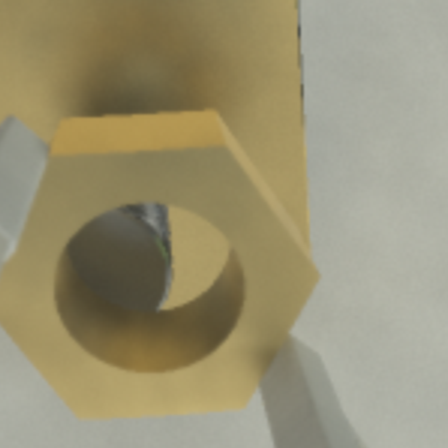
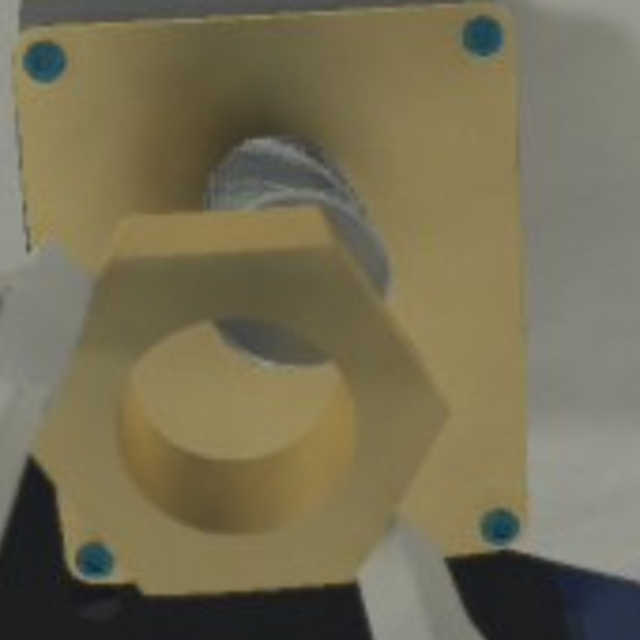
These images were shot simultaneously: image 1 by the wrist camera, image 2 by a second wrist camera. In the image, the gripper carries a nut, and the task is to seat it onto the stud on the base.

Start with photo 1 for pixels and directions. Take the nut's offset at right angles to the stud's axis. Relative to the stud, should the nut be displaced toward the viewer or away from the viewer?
Away from the viewer
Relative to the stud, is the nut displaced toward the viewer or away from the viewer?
Toward the viewer
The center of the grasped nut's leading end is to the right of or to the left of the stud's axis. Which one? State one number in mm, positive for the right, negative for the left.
7
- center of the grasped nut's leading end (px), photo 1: (148, 237)
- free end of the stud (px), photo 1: (97, 275)
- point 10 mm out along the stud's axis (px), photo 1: (94, 301)
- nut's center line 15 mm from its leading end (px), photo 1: (149, 275)
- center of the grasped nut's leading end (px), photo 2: (232, 366)
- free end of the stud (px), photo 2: (296, 283)
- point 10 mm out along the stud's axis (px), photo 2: (302, 305)
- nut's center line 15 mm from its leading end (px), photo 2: (234, 412)
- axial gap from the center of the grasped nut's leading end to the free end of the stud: 6 mm
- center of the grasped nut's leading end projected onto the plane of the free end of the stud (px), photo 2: (231, 351)
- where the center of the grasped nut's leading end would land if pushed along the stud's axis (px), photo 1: (147, 224)
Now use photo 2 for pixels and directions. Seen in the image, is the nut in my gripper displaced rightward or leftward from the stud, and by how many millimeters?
Leftward, 9 mm
